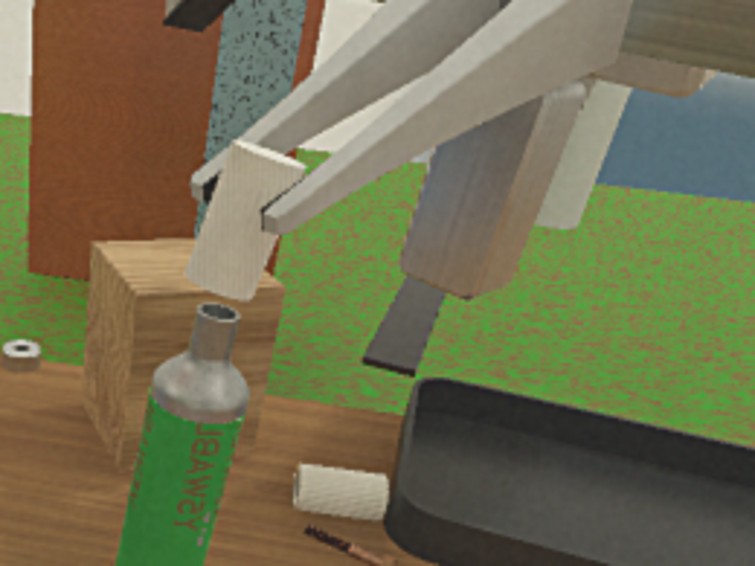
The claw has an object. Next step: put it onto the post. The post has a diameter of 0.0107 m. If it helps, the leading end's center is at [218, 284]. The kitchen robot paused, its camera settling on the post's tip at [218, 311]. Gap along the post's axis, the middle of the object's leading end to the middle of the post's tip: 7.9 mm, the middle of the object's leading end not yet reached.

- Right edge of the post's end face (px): [240, 316]
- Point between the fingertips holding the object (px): [232, 207]
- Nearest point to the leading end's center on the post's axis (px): [225, 281]
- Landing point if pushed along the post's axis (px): [211, 315]
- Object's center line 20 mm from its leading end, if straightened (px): [238, 200]
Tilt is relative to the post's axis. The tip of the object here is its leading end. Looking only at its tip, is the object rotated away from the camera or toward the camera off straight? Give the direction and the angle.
Toward the camera, 6°
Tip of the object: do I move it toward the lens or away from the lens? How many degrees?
Away from the lens, 6°
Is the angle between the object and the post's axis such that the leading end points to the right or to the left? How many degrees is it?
8° left
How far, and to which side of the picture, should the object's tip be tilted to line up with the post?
8° to the right
